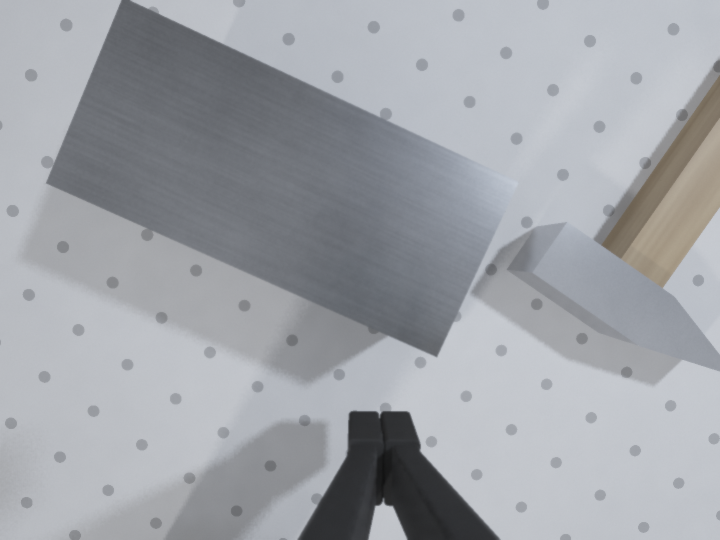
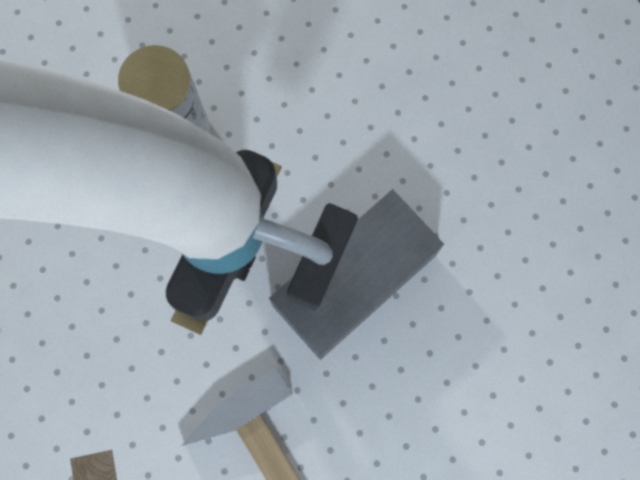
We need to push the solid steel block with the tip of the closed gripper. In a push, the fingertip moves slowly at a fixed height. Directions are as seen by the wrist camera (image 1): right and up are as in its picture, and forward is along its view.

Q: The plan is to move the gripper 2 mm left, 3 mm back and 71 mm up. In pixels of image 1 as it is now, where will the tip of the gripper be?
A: (373, 247)

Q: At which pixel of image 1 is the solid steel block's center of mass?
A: (298, 197)

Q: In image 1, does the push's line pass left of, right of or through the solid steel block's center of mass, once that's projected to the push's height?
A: Right of it

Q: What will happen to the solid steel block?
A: It slides, and turns counterclockwise by about 25° (seen from above).
